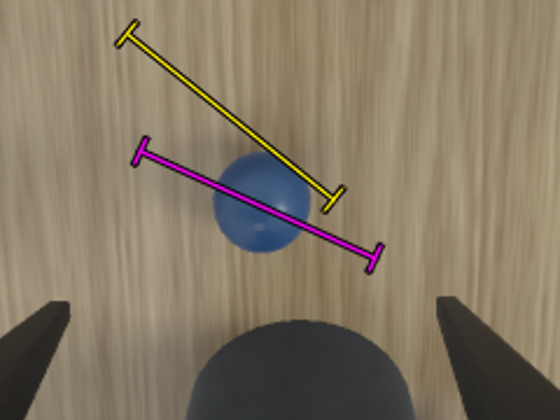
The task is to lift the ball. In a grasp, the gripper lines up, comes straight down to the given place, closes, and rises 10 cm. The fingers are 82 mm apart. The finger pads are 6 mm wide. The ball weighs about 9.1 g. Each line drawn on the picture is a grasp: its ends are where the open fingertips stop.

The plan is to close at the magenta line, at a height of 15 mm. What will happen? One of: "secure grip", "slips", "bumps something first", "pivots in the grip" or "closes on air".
secure grip
